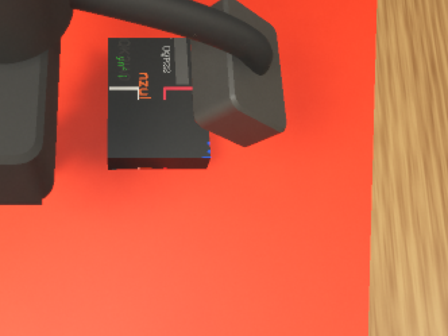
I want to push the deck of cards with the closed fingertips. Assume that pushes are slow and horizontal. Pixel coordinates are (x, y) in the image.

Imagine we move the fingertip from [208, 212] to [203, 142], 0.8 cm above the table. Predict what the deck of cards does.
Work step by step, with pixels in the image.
In the image, it goes mostly up.
The center of mass is at [156, 102].
The push's line passes right of the center of mass.
Pushing up, right of the center of mass, turns it counterclockwise.
Answer: It slides, and turns counterclockwise by about 20° (seen from above).
